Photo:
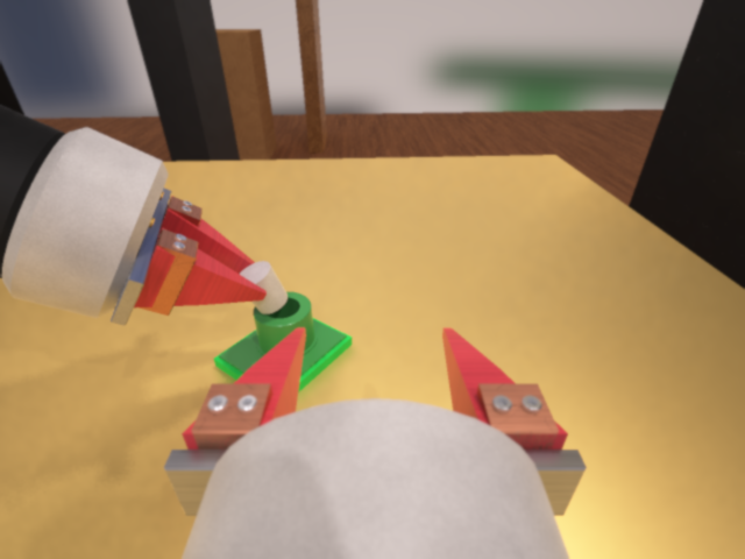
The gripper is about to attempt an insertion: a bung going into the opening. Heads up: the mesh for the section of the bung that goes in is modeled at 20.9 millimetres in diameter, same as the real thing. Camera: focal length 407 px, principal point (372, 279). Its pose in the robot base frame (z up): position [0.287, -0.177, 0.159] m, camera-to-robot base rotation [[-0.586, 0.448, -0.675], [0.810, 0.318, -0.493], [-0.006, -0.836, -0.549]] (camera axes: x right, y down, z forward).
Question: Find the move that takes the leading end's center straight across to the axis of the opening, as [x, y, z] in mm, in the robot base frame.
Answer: [-3.8, 2.9, 0.0]
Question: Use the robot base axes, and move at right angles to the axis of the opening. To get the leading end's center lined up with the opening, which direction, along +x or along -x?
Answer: -x
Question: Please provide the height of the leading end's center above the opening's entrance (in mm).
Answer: 5.2
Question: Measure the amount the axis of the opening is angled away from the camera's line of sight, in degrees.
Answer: 53.9
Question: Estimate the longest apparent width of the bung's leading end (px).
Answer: 32
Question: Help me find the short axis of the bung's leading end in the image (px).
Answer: 17
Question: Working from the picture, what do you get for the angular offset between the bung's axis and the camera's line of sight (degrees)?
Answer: 56.6
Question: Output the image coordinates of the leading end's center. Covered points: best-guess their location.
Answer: (273, 302)
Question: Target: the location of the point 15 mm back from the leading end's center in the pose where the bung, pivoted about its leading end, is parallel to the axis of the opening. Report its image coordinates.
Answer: (269, 281)
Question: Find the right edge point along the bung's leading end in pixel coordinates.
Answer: (287, 295)
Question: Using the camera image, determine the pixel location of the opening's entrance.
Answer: (282, 307)
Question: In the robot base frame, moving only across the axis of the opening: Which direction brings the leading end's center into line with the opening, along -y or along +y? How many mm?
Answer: 2.9 mm +y
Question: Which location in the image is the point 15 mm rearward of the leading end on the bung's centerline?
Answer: (260, 284)
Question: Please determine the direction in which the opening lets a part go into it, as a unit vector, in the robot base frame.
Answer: [0.00, 0.00, -1.00]
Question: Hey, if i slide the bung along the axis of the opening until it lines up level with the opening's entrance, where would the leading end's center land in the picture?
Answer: (274, 308)
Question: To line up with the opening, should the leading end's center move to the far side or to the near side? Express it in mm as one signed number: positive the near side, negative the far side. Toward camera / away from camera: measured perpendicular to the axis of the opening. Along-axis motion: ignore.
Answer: 0.0
